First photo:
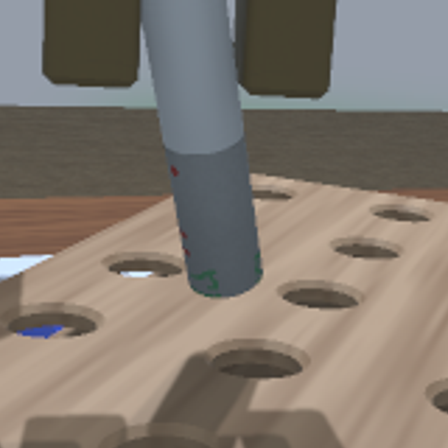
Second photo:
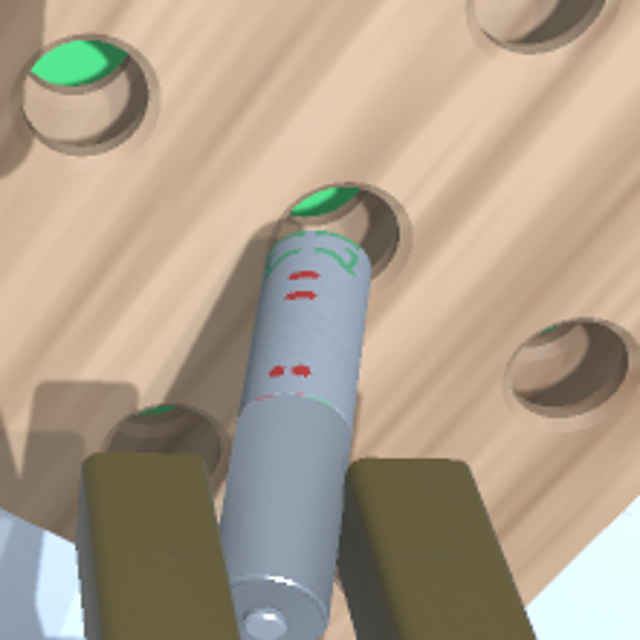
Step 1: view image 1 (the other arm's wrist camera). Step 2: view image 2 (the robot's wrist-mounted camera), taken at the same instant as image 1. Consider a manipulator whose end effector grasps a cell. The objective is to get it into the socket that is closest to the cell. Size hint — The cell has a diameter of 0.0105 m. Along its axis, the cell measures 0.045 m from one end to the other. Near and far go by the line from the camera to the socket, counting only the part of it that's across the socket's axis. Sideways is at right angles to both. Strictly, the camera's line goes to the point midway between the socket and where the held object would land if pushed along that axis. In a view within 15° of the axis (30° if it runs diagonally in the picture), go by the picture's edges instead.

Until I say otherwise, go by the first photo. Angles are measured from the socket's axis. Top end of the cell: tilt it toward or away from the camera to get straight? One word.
away
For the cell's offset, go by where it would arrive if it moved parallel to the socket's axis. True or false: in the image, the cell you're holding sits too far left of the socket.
True
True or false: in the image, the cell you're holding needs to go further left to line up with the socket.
False
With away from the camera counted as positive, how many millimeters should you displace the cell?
-2.6 mm
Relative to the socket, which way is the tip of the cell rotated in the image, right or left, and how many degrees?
Right, 10 degrees
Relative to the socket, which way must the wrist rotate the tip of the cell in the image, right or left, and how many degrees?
Left, 10 degrees
